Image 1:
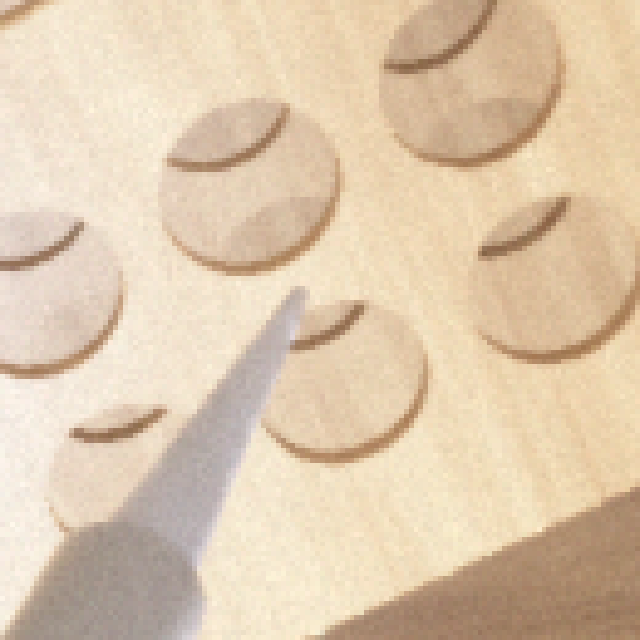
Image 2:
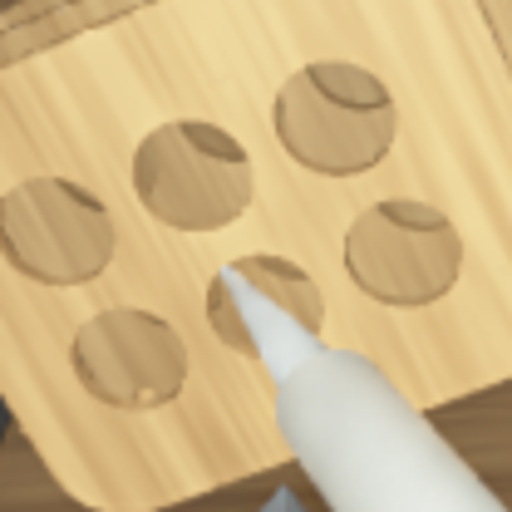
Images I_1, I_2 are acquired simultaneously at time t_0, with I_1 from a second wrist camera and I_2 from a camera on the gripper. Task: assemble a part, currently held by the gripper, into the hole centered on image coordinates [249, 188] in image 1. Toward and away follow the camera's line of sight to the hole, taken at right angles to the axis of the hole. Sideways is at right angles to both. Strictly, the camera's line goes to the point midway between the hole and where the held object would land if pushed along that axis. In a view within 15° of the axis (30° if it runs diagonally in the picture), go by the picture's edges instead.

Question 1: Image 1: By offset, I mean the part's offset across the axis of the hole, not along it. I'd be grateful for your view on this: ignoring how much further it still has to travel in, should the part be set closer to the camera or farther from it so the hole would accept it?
closer
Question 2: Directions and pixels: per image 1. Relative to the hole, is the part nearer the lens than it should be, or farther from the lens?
Farther
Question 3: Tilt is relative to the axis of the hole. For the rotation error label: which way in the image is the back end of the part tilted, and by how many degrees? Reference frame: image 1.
Left, 25.2°
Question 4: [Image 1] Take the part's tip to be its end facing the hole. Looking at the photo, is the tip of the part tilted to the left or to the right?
To the right.
